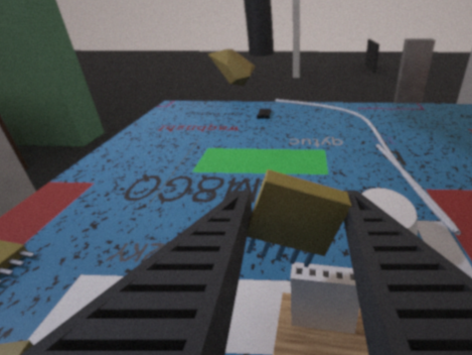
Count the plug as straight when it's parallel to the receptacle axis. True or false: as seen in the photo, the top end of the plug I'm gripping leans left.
False
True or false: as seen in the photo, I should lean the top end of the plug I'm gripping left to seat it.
True
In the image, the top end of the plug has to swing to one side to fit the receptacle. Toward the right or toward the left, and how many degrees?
Toward the left, 19°
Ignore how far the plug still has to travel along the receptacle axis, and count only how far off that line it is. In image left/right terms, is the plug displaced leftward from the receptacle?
Yes
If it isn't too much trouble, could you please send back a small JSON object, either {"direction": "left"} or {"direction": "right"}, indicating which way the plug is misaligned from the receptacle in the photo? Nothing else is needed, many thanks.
{"direction": "left"}
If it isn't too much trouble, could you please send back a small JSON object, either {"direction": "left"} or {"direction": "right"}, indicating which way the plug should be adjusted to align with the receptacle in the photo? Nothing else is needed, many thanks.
{"direction": "right"}
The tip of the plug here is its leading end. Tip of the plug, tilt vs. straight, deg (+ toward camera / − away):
5°
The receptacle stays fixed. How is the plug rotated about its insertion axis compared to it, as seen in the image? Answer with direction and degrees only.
counterclockwise 6 degrees
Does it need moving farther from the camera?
Yes.
